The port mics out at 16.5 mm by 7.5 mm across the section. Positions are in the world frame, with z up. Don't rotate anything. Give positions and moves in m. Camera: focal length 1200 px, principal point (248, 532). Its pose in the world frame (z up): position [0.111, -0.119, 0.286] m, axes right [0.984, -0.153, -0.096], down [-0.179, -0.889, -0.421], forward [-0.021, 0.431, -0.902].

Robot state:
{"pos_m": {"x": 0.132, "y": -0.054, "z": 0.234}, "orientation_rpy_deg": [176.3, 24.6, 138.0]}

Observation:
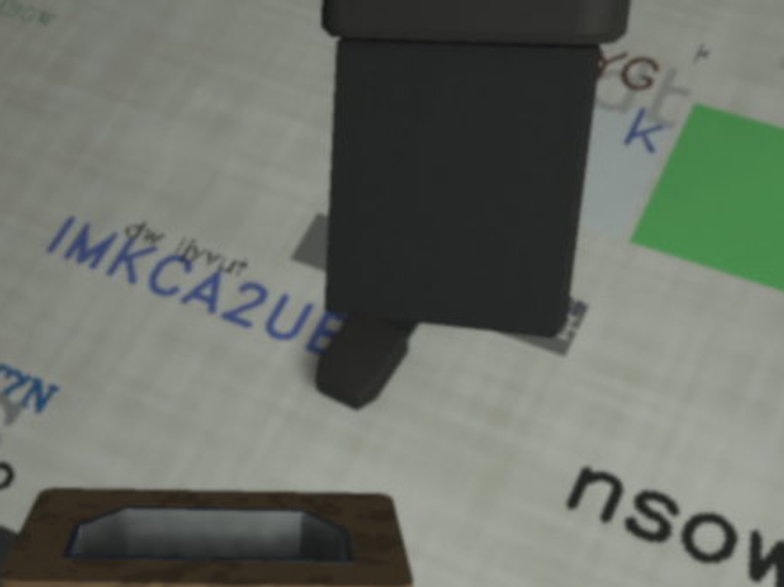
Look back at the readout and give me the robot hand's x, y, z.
{"x": 0.132, "y": -0.054, "z": 0.234}

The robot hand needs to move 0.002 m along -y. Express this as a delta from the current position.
{"x": 0.000, "y": -0.002, "z": 0.000}

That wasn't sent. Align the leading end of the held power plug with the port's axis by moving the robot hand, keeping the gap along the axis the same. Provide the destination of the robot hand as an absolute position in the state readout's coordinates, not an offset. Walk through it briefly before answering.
Now at {"x": 0.132, "y": -0.054, "z": 0.234}
Move by {"x": -0.017, "y": -0.008, "z": 0.011}
x: 0.132 - 0.017 = 0.115
y: -0.054 - 0.008 = -0.062
z: 0.234 + 0.011 = 0.245
Final answer: {"x": 0.115, "y": -0.062, "z": 0.245}

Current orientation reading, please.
[176.3, 24.6, 138.0]
